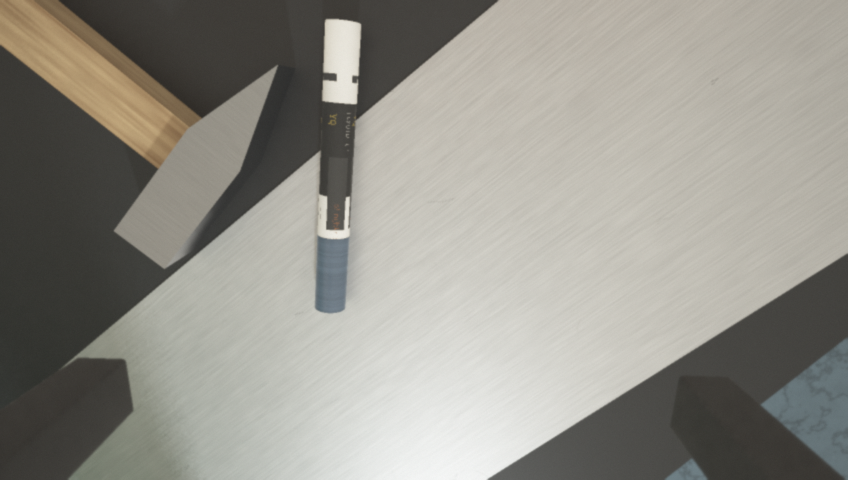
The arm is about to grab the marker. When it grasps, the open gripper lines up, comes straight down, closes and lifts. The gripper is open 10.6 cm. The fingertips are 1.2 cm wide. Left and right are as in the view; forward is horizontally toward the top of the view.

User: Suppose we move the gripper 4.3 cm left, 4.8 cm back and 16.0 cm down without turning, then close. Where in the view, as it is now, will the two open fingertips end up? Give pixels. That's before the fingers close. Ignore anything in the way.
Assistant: (240, 297) and (440, 303)

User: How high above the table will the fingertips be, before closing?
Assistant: 0.7 cm

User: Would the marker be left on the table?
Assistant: No
